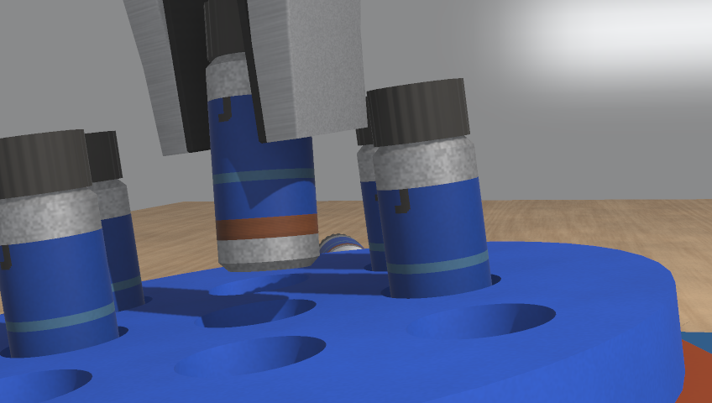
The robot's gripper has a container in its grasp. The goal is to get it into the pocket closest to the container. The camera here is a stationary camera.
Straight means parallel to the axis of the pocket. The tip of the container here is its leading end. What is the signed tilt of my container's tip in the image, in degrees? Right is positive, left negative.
-4°
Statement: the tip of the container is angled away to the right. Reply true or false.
false
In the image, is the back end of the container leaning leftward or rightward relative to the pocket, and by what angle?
Rightward, 4°
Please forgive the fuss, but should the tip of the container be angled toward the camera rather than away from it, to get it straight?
No
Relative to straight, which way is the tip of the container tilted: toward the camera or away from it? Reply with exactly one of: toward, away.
toward
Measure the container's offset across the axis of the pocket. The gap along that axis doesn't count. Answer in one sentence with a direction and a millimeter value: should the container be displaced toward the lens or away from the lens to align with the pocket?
It should be displaced 3 mm toward the lens.
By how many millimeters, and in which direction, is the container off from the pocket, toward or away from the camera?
3 mm away from the camera
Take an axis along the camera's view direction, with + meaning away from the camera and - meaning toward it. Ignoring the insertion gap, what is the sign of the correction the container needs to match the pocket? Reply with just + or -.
-
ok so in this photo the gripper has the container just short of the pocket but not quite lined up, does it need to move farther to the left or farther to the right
farther to the left
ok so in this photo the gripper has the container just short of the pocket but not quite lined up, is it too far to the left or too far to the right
too far to the right
